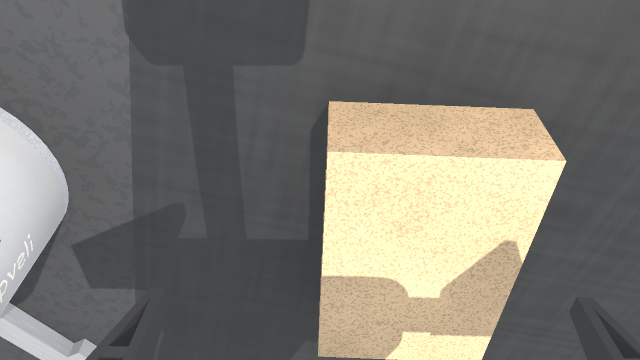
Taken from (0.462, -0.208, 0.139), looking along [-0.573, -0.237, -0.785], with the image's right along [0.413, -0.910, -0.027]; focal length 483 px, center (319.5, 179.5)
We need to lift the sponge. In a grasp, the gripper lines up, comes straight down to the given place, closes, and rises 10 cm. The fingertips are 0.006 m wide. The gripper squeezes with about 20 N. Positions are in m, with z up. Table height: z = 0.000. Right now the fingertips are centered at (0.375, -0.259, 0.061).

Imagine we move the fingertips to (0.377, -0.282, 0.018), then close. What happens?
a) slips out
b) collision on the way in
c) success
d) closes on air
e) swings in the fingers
c
